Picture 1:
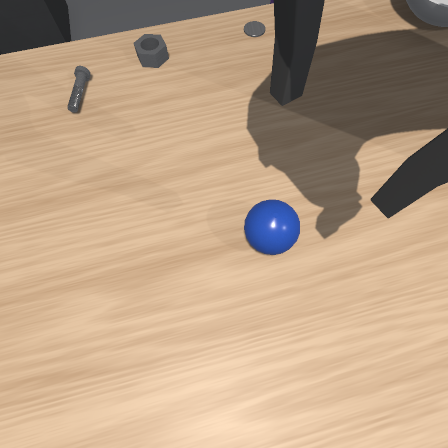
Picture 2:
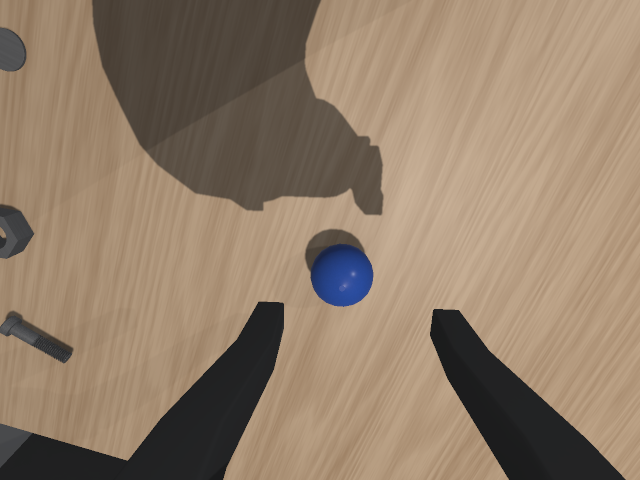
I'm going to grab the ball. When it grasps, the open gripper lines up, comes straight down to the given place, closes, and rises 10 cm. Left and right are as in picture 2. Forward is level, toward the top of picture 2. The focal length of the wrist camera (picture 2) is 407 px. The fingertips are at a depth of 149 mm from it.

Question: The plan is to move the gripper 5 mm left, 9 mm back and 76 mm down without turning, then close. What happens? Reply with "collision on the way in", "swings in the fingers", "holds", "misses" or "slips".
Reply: holds
